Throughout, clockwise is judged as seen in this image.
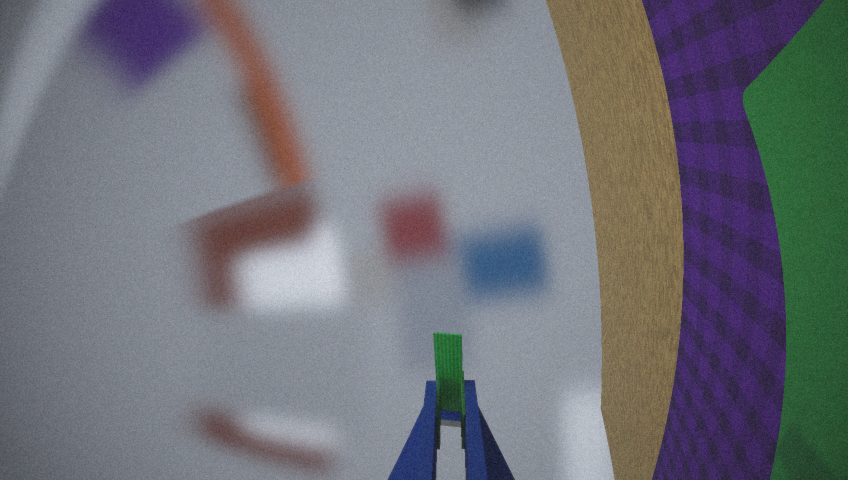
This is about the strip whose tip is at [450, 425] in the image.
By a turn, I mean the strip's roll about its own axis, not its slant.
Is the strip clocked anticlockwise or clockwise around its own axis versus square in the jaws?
clockwise
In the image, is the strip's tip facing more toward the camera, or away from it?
away
